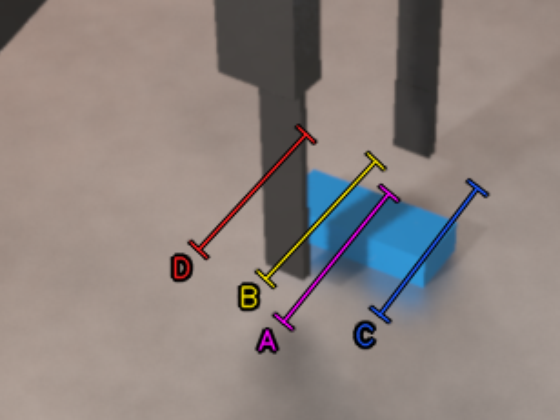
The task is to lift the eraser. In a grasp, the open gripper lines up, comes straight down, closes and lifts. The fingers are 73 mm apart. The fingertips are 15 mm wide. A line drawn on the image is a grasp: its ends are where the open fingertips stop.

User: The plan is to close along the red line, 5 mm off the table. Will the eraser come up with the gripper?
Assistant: No
